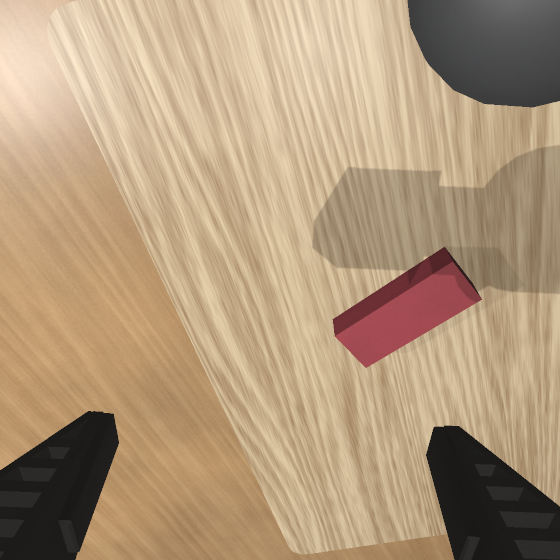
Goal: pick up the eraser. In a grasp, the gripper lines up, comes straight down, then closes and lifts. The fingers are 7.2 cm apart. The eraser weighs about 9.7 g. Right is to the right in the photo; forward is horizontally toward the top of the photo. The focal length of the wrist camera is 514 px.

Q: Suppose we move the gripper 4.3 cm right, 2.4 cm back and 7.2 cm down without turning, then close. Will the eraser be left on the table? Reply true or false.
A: true

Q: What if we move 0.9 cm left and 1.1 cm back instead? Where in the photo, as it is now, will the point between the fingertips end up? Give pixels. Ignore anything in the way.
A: (236, 465)

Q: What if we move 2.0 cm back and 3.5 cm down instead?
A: (278, 390)

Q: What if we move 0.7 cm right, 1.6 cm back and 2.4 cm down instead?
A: (301, 409)
